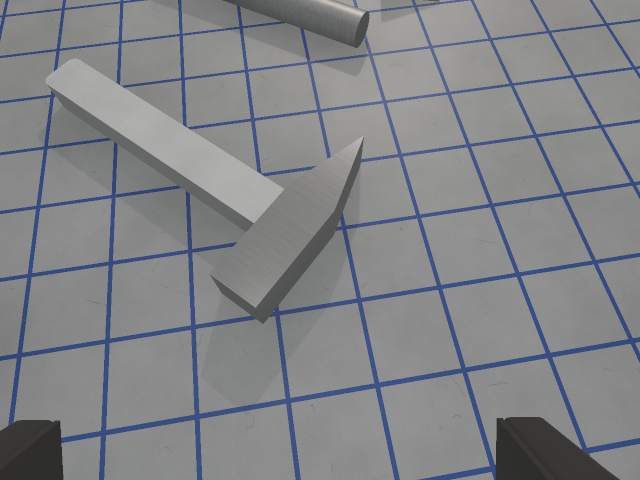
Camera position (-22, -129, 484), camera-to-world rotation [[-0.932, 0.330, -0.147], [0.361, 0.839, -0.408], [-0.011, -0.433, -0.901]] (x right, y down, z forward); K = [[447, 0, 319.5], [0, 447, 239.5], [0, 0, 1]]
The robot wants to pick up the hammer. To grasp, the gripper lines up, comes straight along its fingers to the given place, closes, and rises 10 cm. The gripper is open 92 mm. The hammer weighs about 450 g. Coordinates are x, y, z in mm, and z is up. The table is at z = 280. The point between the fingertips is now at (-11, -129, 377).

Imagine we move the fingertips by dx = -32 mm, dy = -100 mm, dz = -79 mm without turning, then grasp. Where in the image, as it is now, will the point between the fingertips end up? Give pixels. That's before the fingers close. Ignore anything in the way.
(290, 218)

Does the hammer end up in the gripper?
No.
